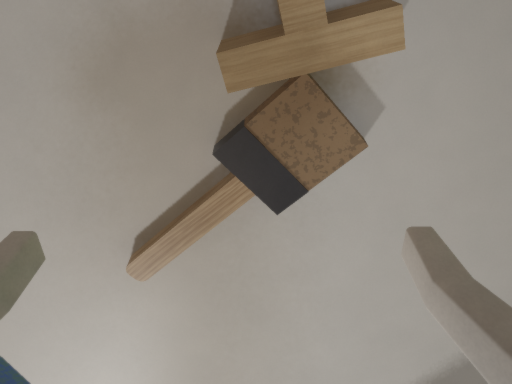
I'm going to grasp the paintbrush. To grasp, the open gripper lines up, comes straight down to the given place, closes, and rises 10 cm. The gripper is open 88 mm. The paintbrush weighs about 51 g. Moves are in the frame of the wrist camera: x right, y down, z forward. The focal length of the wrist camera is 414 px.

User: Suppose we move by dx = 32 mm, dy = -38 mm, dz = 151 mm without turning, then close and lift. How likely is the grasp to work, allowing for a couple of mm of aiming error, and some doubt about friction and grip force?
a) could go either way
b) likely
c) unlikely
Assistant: c

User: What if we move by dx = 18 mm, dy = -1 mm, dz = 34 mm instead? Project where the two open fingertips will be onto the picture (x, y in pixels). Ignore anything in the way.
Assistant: (149, 229) and (421, 226)

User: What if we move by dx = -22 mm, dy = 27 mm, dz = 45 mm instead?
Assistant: (45, 307) and (296, 304)

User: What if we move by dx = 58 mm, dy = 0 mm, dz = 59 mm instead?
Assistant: (270, 226) and (499, 223)

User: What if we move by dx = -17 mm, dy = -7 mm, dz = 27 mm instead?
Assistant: (30, 212) and (315, 208)
